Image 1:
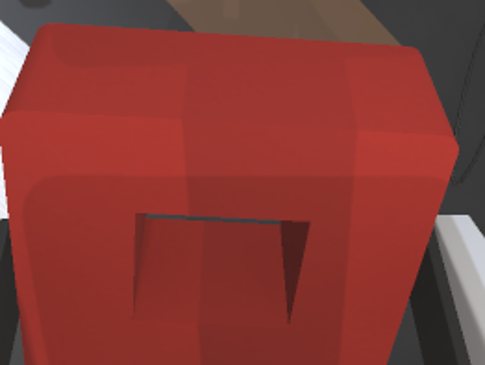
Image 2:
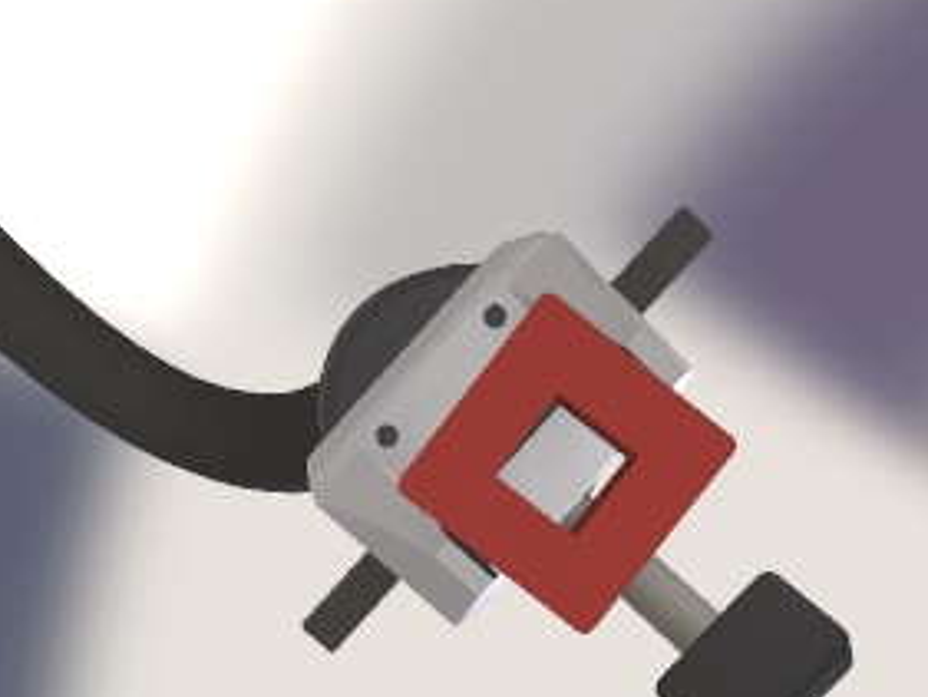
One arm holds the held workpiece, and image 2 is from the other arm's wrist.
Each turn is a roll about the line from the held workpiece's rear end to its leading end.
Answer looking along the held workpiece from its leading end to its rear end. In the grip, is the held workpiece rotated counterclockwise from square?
yes

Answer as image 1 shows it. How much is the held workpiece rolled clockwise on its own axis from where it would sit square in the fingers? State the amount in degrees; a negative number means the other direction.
5

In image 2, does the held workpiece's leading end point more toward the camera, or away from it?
toward

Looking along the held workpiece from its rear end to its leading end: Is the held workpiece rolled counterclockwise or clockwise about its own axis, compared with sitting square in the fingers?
clockwise

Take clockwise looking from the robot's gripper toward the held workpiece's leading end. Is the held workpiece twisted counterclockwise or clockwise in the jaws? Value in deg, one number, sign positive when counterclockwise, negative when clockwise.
-5
